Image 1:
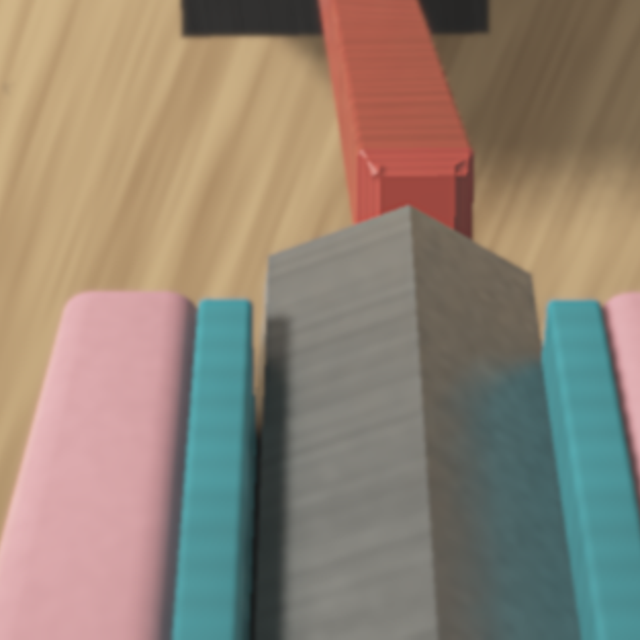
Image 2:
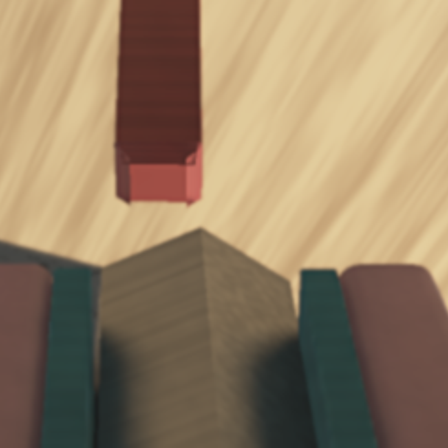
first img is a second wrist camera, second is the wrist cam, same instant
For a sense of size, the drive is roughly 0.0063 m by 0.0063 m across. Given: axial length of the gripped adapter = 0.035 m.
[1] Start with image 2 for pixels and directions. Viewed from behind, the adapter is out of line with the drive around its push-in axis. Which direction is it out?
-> Counterclockwise

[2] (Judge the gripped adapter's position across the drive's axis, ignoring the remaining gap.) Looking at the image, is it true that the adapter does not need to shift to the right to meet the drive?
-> Yes

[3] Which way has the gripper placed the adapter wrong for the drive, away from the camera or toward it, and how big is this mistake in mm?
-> Toward the camera, 0.8 mm.

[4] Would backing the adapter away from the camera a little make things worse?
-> No

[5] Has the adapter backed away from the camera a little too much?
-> No

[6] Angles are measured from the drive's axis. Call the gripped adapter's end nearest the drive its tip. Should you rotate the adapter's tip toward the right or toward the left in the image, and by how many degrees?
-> Toward the right, 1.8°

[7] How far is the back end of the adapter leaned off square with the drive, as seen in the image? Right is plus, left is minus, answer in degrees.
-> 1.8°

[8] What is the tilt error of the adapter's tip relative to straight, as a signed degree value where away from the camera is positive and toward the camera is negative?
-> +19.3°

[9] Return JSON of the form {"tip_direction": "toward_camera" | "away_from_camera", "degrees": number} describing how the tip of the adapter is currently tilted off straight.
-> {"tip_direction": "away_from_camera", "degrees": 19.3}
